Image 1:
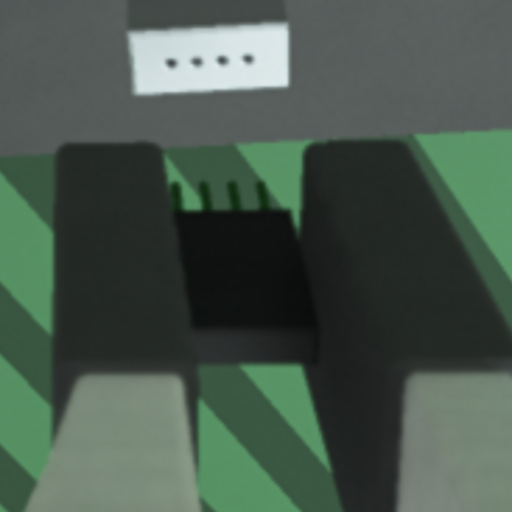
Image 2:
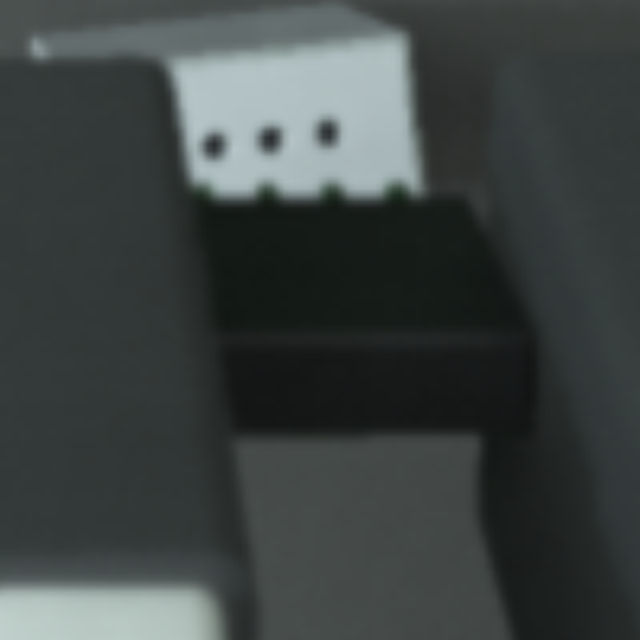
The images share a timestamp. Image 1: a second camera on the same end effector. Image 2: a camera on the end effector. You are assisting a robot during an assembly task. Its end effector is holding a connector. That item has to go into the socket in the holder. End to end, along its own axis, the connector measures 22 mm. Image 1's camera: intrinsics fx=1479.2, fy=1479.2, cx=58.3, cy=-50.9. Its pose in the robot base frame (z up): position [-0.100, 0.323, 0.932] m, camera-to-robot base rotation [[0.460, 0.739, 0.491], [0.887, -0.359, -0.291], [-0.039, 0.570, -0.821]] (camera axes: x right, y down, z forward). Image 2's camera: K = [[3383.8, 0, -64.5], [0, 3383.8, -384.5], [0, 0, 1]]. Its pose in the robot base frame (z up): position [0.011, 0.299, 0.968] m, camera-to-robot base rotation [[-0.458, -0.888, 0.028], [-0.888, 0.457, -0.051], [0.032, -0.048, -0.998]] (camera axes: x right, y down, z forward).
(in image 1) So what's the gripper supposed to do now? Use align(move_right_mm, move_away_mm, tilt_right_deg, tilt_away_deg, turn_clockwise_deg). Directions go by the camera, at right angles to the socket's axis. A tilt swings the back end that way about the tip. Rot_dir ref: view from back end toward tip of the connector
align(0.0, 0.1, -3, 9, -5)
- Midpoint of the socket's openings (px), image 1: (209,62)
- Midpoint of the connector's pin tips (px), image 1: (218,185)
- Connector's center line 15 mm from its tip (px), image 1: (235,291)
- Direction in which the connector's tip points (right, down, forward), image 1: [0.00, -0.42, 0.91]
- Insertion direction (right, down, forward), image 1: [0.04, -0.57, 0.82]
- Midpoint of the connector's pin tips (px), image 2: (299,193)
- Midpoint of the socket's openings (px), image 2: (244,143)
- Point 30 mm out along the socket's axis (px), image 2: (348,234)
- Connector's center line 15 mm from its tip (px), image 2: (343,318)
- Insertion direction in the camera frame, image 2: [-0.03, 0.05, 1.00]
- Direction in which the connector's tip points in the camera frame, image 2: [0.01, -0.12, 0.99]
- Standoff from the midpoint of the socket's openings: 17.6 mm
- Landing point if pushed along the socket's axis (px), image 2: (244,145)
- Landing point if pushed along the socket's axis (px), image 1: (209,61)
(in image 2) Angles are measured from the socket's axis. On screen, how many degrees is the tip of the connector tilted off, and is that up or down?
10°, up
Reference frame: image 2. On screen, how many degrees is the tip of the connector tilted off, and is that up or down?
10°, up
